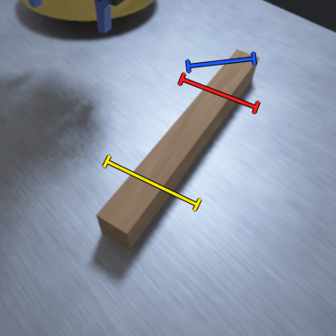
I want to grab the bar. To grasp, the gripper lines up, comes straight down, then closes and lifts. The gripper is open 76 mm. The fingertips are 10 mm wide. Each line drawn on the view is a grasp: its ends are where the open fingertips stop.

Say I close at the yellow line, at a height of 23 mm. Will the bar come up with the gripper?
Yes
